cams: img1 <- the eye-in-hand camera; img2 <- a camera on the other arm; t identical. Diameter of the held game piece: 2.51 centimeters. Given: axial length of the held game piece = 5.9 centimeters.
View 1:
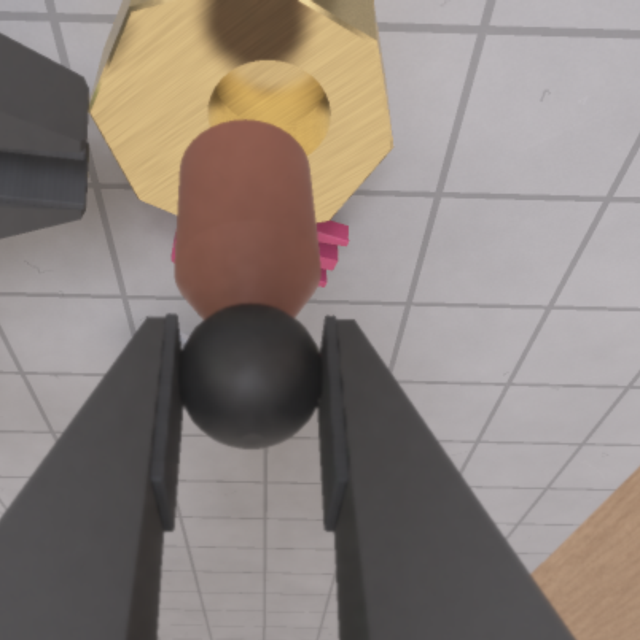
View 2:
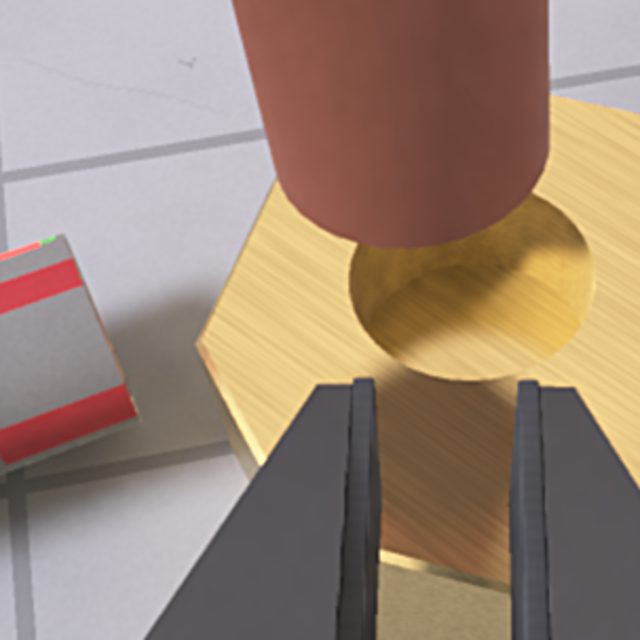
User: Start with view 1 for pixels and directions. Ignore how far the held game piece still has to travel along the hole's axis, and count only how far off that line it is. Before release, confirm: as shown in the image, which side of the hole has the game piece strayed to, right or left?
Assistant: Left
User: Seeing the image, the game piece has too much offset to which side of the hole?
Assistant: The left
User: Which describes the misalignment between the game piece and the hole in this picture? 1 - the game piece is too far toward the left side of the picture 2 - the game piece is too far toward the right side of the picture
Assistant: 1
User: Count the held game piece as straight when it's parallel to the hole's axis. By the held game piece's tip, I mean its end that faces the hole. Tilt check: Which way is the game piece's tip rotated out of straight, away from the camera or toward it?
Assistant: The tip is rotated 1.7° away from the camera.
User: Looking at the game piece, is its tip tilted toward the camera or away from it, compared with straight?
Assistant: away
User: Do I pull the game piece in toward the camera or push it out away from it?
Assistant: Push it out away from the camera, 5.7 mm.
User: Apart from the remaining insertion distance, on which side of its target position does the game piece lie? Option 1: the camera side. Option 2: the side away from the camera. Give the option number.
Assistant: 1
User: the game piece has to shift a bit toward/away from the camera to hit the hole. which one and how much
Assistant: away, 5.7 mm
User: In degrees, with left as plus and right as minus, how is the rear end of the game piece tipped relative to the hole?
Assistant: -3.4°
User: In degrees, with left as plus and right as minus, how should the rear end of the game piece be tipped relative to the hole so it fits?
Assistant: +3.4°
